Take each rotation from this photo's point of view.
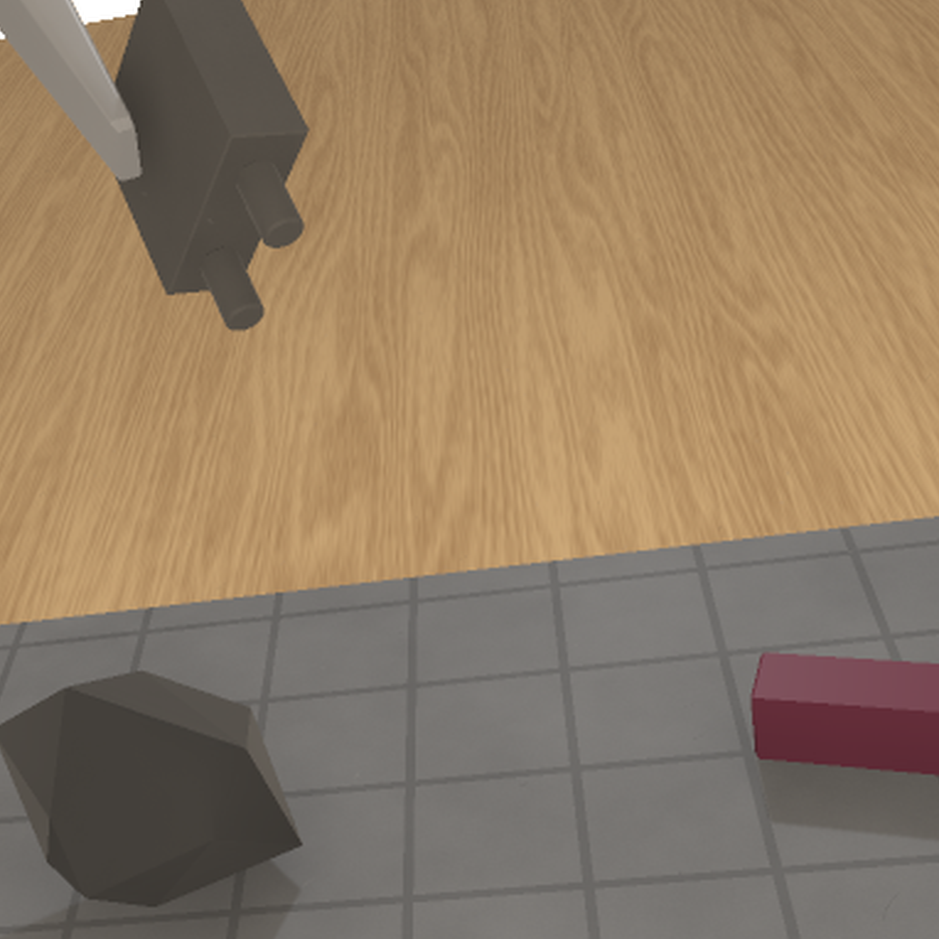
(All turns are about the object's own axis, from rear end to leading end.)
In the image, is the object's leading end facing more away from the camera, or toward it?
Toward
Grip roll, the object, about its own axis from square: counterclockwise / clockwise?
Clockwise
